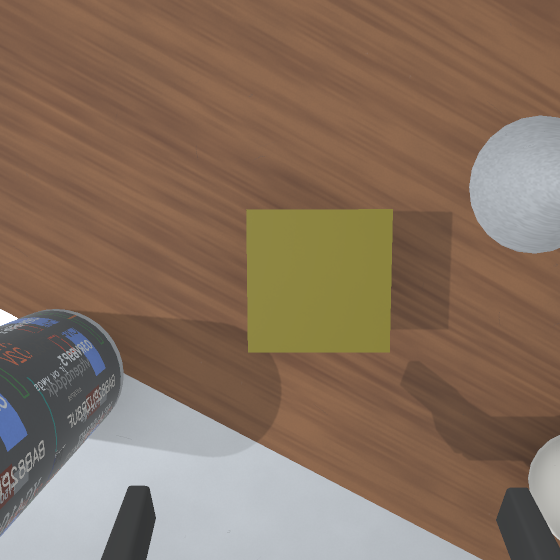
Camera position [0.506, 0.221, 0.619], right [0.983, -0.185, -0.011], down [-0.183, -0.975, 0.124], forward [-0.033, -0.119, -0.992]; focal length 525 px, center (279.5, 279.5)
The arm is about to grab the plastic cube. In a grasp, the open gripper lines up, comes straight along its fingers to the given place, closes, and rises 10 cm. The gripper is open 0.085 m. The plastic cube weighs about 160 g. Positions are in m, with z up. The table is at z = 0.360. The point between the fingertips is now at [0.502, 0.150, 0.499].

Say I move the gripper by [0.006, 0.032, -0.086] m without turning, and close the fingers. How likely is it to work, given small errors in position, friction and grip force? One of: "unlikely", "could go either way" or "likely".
likely
